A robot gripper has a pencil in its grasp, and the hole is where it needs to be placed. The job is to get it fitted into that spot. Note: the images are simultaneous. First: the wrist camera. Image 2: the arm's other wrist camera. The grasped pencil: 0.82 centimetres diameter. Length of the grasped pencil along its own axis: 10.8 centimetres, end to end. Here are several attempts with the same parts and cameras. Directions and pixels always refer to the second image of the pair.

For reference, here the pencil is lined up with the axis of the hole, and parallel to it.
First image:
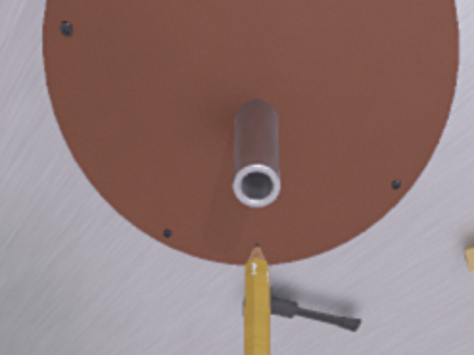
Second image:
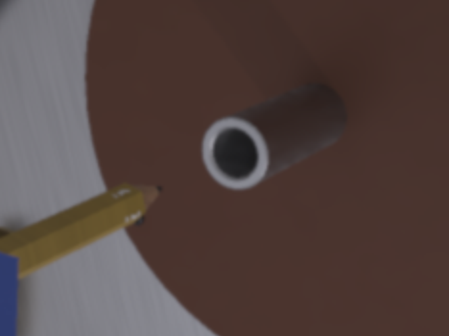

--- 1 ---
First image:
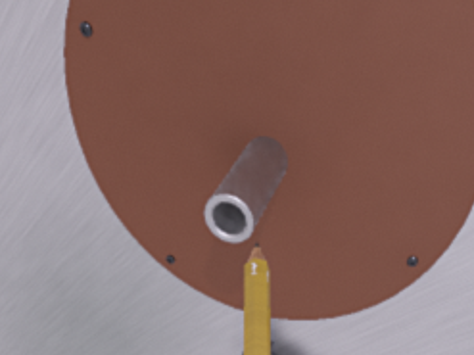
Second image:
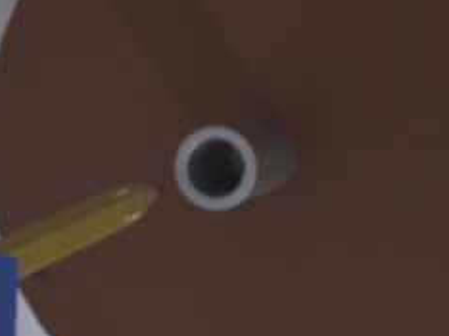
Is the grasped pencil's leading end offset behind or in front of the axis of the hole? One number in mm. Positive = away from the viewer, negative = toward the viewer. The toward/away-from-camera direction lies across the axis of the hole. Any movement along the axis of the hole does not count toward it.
11.8
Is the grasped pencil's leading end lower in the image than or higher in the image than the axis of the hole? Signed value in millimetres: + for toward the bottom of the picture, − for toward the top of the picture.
0.8
